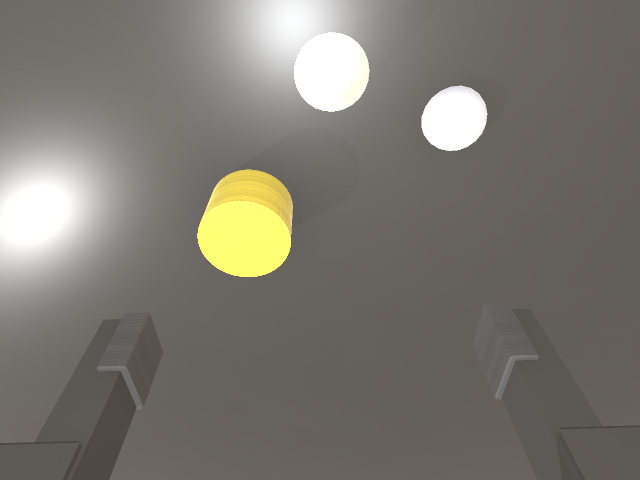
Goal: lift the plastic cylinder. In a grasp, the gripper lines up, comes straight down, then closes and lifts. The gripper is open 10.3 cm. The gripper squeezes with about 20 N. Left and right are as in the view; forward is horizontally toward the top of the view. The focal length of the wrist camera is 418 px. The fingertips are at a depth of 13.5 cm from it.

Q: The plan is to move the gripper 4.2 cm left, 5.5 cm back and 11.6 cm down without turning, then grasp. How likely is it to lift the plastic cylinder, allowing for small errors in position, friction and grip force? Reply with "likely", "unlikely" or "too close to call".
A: too close to call

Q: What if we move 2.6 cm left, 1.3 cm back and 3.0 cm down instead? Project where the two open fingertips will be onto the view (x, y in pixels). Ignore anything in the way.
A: (121, 299) and (380, 293)

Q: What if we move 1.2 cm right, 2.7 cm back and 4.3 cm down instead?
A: (227, 303) and (459, 297)

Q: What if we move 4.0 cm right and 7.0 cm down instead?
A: (289, 217) and (512, 212)

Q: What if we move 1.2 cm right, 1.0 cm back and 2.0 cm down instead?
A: (210, 313) and (484, 306)
